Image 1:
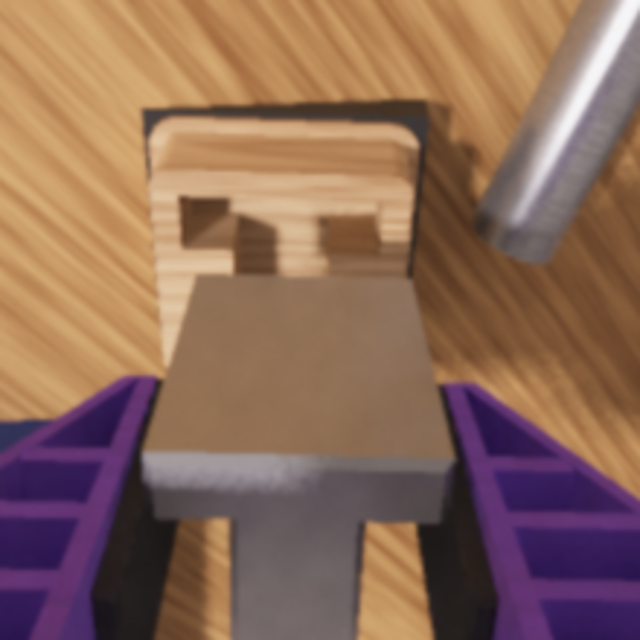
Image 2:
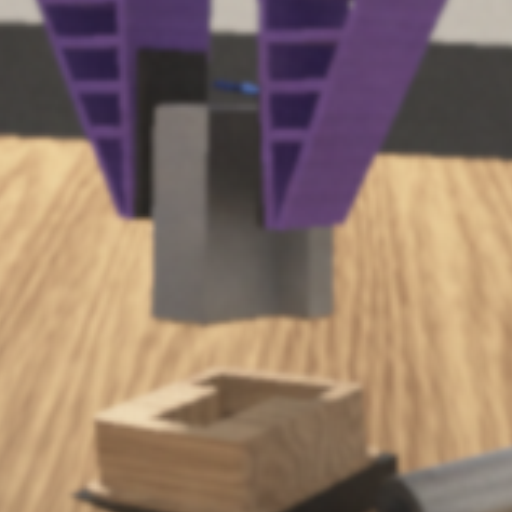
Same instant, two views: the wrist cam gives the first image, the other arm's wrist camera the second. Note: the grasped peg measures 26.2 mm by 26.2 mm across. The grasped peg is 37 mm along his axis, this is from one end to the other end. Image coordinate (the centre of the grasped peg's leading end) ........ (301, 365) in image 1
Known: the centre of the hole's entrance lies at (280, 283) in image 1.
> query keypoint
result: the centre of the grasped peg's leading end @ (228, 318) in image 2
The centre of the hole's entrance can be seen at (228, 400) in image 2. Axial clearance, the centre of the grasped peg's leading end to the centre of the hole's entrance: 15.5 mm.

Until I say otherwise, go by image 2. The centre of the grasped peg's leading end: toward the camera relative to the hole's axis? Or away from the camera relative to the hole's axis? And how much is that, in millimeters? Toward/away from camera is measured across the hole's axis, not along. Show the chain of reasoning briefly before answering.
Image 2: leading end at (228, 318), hole at (228, 400)
Image 1: leading end at (301, 365), hole at (280, 283)
Let g be the gap along the axis, d the offset away from image 2's camera, and s the offset to the right in image 2
s ≈ 1.2 mm
In image 2 it looks 13.9 mm out along the axis: 0.96 g + 0.27 d = 13.9
In image 1 it looks 10.3 mm out along the axis: 0.57 g - 0.58 d - 0.59 s = 10.3
Solving: g = 15.5 mm, d = -3.7 mm
Answer: toward, 3.7 mm
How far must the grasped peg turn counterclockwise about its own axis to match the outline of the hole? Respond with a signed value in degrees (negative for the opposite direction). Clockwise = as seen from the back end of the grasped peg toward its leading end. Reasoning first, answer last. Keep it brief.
Across its leading end, its midline runs from (176, 312) to (282, 324)
Matched to the hole, that would run from (176, 312) to (282, 324)
So it's rolled about 0°
Answer: 0
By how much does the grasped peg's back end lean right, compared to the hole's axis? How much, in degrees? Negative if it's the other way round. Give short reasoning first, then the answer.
Leading end at (228, 318)
30 mm back along its center line: (230, 144)
If it were straight, that would be at (212, 146)
The difference has a component of 18.4 px right
At about 5.74 px/mm, that's 18.4 / 5.74 = 3.2 mm
Its back end leans asin(3.2 / 30) = 6° that way, so its leading end points left
Answer: 6
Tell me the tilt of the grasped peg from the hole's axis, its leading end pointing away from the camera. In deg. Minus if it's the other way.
-6
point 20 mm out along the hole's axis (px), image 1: (272, 375)
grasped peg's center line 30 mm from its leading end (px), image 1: (297, 527)
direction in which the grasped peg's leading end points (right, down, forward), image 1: [-0.01, -0.41, 0.91]
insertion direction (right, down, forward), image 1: [0.01, -0.54, 0.84]
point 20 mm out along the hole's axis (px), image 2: (218, 288)
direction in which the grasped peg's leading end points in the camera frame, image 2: [-0.01, 1.00, -0.09]
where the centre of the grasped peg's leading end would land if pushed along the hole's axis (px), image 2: (235, 406)
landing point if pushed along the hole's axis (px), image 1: (304, 296)
